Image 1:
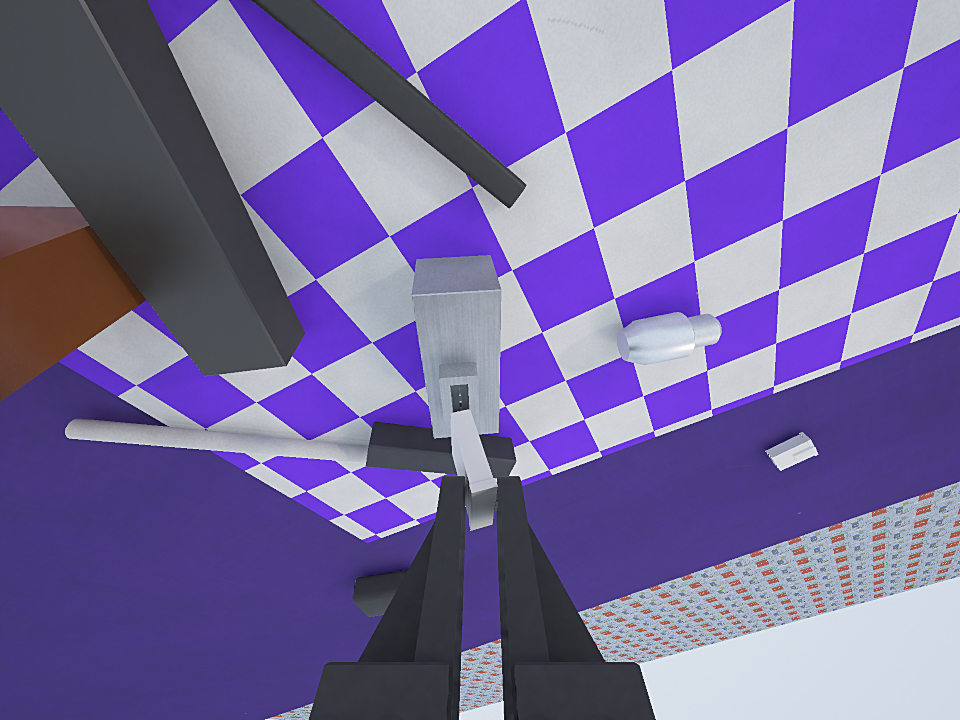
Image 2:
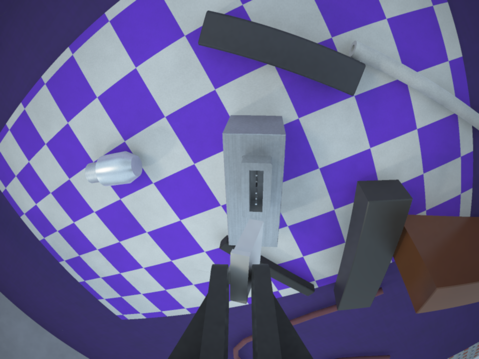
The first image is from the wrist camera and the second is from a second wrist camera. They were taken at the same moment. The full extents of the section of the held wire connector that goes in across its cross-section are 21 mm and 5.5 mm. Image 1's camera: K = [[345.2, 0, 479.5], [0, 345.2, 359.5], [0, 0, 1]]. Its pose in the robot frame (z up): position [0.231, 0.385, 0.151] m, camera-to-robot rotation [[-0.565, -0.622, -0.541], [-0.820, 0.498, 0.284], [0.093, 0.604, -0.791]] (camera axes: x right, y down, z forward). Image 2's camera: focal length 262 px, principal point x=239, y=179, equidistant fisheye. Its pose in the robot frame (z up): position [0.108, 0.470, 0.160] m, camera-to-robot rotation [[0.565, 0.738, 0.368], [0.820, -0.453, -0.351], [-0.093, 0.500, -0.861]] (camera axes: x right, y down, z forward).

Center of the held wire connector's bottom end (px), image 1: x=460, y=432
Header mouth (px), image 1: x=460, y=407
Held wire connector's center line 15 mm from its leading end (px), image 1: x=474, y=480
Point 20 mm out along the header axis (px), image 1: x=464, y=454
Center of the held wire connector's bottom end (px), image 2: x=255, y=242
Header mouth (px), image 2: x=256, y=192
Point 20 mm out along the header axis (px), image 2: x=254, y=221
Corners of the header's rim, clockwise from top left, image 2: x=249, y=170, x=263, y=170, x=262, y=212, x=249, y=211
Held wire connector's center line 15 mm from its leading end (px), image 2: x=245, y=265
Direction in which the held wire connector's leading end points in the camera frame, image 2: [0.28, -0.37, 0.89]
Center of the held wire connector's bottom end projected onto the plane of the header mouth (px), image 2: x=257, y=211
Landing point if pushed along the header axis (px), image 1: x=457, y=385

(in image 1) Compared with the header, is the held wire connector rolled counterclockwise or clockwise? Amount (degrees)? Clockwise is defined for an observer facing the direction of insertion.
Clockwise, 1°

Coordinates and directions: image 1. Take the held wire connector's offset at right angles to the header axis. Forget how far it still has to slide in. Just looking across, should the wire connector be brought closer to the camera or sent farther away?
farther away

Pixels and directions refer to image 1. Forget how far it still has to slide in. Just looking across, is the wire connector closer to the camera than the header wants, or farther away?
closer

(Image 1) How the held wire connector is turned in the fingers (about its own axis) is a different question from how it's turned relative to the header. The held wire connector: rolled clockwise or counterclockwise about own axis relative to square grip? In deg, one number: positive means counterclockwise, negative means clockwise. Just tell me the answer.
-2

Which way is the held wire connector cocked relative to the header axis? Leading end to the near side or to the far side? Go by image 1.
Near side

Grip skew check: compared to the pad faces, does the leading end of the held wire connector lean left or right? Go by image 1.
Left

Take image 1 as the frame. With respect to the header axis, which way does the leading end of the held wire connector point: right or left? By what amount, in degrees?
Left, 11°
